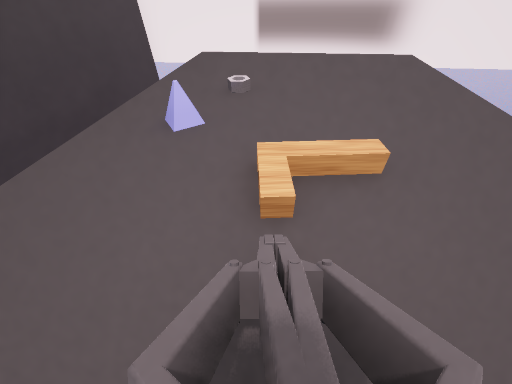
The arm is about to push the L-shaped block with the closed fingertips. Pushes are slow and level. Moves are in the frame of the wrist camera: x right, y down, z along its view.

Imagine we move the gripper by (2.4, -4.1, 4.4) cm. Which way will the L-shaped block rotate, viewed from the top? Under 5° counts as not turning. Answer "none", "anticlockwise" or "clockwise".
none

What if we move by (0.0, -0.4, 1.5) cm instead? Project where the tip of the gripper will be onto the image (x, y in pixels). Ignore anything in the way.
(271, 241)
